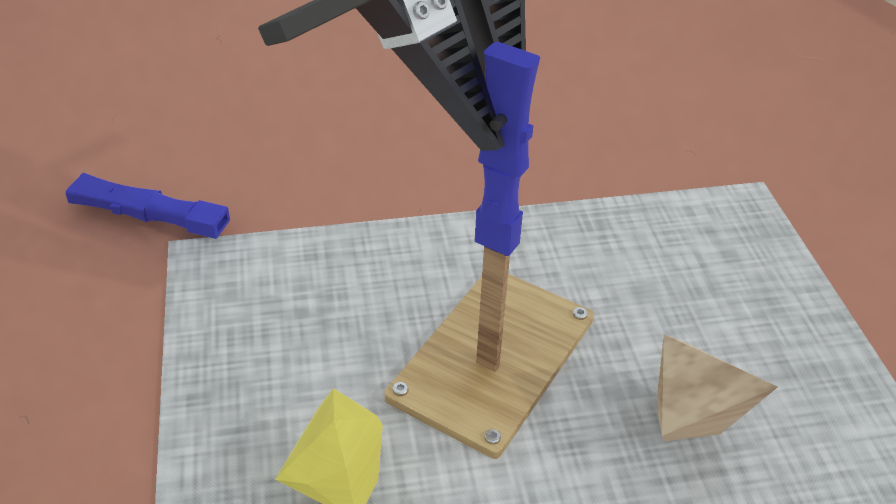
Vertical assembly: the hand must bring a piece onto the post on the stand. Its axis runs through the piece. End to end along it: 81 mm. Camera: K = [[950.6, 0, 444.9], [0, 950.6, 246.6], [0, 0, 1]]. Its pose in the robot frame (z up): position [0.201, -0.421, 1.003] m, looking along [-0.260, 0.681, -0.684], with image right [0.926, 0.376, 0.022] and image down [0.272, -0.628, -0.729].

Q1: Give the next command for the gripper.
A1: It's lined up and straight, so guide it straight on.
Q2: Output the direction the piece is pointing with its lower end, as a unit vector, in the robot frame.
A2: [0.00, 0.00, -1.00]
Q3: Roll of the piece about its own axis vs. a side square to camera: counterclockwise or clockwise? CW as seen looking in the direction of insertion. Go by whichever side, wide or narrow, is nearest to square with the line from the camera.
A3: clockwise
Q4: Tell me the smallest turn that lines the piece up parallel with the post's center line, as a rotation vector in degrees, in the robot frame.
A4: [0, 0, 0]
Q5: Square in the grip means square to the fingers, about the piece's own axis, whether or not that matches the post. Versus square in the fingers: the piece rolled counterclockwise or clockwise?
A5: counterclockwise
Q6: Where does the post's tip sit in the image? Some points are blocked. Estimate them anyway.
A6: (497, 248)
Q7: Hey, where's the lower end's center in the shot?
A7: (497, 242)
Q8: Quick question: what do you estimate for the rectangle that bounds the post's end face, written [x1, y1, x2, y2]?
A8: [483, 240, 510, 256]
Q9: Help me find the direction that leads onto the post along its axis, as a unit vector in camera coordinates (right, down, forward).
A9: [-0.02, 0.73, 0.68]
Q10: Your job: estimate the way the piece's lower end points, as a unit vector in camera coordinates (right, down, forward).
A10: [-0.02, 0.73, 0.68]
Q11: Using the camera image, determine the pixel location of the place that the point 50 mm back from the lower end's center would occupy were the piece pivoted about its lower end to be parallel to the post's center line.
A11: (505, 133)
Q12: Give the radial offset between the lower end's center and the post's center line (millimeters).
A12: 0 mm
